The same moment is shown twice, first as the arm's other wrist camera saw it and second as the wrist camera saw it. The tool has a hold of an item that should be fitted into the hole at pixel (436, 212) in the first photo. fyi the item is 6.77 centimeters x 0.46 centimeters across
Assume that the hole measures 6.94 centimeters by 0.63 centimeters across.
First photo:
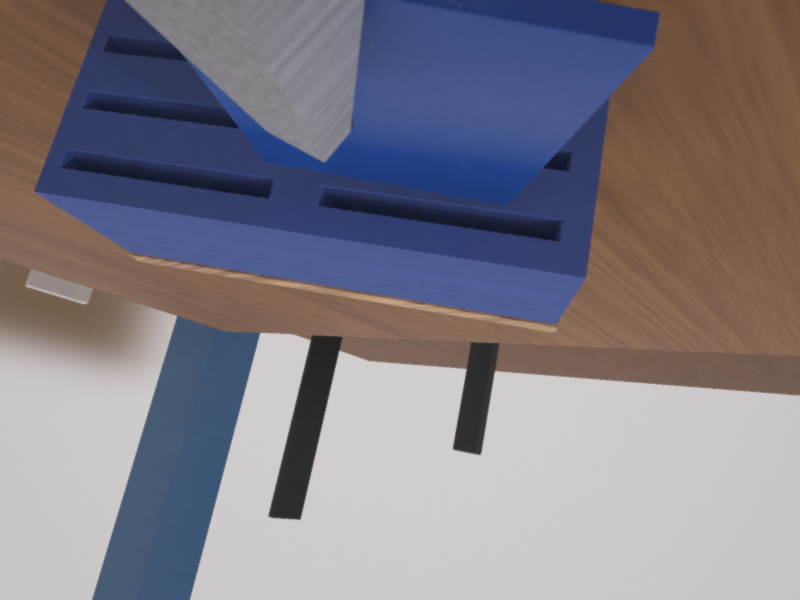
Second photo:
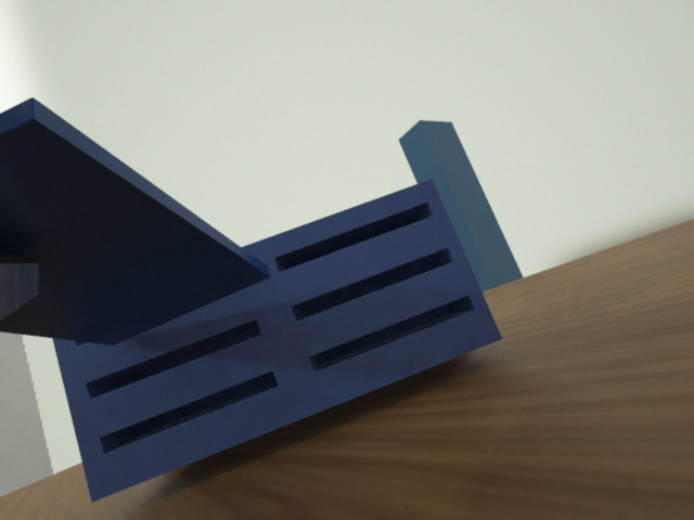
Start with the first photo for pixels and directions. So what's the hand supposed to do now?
Tilt the item's rear end 4° left and 14° to the far side, pivoting on its leading end. Move the item 0.0113 m right and 0.0101 m to the near side. Then slide it straight in.

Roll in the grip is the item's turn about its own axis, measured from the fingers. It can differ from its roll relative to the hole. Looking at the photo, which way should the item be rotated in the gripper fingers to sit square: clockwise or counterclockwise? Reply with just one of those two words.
clockwise

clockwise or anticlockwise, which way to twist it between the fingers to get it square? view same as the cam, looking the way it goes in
clockwise
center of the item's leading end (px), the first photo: (388, 175)
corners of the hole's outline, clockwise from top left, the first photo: (322, 185), (562, 220), (559, 241), (317, 205)
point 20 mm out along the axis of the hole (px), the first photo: (432, 180)
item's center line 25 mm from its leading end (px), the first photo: (387, 148)
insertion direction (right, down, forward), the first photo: [0.10, 0.26, 0.96]
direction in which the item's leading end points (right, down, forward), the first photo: [-0.01, 0.04, 1.00]
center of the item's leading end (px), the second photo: (189, 306)
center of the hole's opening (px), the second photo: (160, 307)
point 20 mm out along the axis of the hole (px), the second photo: (133, 304)
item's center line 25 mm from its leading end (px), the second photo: (145, 292)
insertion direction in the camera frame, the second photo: [-0.01, 0.18, 0.98]
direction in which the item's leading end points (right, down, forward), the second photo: [0.20, 0.30, 0.93]
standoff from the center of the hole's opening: 0.0082 m
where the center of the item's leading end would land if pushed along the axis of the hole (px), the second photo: (197, 307)
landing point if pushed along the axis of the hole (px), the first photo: (391, 188)

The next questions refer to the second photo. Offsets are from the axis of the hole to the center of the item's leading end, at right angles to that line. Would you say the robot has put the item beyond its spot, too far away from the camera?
No

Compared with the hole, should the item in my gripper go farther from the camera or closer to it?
It should go farther from the camera.
